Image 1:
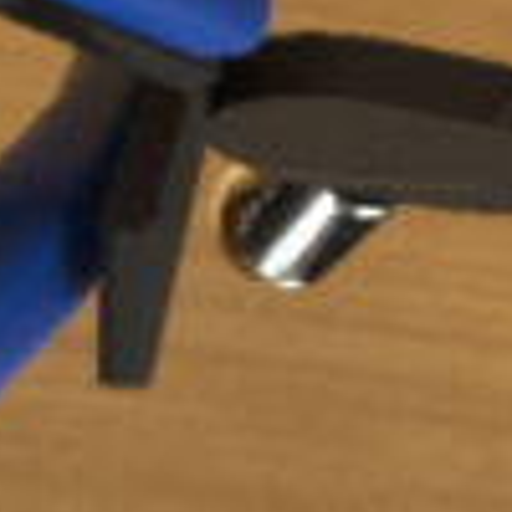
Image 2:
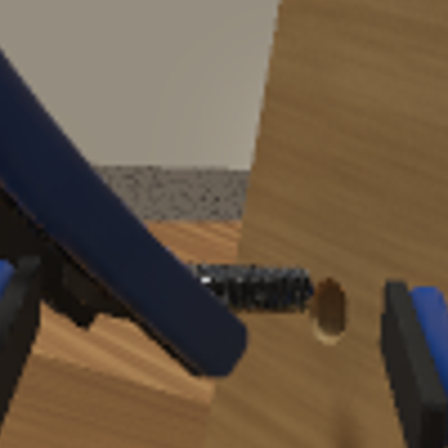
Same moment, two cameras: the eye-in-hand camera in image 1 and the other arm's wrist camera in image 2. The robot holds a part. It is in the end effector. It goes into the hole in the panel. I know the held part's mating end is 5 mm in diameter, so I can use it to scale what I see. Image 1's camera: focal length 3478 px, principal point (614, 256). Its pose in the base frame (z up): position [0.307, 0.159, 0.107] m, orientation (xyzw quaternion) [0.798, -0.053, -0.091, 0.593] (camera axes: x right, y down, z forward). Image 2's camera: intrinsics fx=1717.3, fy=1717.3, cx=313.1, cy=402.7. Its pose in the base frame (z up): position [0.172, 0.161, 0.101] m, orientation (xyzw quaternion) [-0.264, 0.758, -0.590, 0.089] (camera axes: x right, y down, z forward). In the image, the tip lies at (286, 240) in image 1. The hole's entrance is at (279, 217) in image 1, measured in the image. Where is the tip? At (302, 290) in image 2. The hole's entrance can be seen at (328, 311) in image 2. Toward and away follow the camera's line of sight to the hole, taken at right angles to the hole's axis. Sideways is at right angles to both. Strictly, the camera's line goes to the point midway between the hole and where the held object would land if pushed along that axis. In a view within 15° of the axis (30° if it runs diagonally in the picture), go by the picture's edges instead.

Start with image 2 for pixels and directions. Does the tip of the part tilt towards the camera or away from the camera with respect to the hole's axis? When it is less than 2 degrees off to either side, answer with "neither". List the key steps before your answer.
If it were straight, the part would be seen about 54° from end-on
It's seen about 62° from end-on
Its back end leans 62 - 54 = 8° away from the camera, so its tip points towards the camera
=> towards
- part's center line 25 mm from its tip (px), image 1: (447, 84)
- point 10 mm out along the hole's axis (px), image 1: (308, 160)
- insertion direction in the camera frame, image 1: [-0.23, 0.26, 0.94]
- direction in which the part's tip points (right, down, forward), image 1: [-0.35, 0.25, 0.90]
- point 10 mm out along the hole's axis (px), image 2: (250, 310)
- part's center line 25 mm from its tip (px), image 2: (77, 283)
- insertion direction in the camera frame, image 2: [0.81, -0.03, 0.59]
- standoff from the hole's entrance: 3.8 mm
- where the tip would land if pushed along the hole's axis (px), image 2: (331, 291)
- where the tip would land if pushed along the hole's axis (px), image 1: (275, 260)
